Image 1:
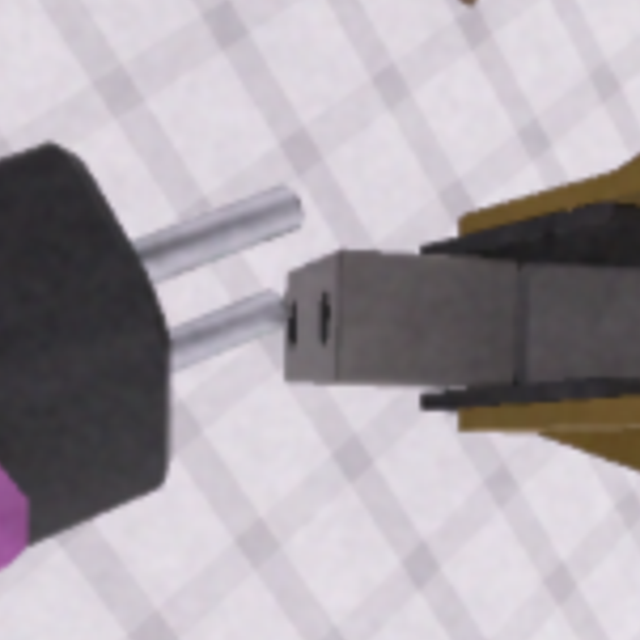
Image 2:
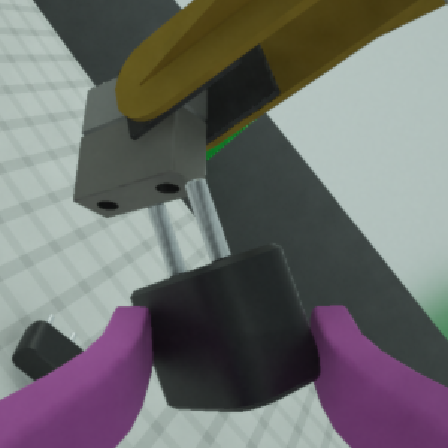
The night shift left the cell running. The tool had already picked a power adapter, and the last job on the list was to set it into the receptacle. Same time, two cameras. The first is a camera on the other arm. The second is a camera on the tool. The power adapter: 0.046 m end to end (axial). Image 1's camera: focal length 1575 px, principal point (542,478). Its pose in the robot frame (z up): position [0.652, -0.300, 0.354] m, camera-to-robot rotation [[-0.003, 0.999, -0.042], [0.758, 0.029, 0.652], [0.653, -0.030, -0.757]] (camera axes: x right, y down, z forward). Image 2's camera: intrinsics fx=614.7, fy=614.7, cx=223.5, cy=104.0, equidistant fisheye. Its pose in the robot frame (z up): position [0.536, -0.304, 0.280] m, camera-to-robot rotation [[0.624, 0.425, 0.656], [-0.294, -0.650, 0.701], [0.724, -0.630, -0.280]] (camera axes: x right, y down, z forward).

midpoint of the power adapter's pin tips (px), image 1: (288,258)
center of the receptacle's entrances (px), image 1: (307,321)
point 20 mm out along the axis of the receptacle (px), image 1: (114,312)
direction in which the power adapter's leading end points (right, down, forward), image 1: [0.83, -0.41, 0.38]
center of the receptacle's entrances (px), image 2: (136,197)
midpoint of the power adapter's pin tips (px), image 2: (173,193)
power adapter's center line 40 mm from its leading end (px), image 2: (233,368)
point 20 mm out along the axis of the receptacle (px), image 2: (131,277)
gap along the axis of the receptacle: 4.8 mm
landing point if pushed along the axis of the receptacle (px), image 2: (174,173)
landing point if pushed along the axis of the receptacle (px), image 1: (337,261)

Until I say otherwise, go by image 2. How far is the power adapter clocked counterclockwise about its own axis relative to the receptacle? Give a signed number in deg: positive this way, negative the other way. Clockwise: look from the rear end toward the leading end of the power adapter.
27

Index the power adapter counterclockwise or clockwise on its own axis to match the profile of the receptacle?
clockwise

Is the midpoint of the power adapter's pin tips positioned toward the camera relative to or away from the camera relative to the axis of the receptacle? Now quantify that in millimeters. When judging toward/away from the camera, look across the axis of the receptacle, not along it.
toward, 14.1 mm

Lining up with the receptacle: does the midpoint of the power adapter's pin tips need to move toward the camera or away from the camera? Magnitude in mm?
away, 14.1 mm

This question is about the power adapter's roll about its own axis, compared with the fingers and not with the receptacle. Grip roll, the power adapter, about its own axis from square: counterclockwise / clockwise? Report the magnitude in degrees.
clockwise, 32°

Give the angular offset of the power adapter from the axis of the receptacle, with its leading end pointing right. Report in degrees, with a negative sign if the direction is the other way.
-21

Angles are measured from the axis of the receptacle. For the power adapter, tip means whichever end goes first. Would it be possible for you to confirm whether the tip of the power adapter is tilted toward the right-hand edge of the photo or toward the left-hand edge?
It is tilted toward the left-hand edge.

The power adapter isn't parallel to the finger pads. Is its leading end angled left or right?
left

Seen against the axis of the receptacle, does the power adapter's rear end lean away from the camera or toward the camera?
away

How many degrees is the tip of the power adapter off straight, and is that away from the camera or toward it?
15°, toward the camera

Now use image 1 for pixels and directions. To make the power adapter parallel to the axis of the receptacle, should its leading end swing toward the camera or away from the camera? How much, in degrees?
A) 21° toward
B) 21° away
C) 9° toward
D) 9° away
C
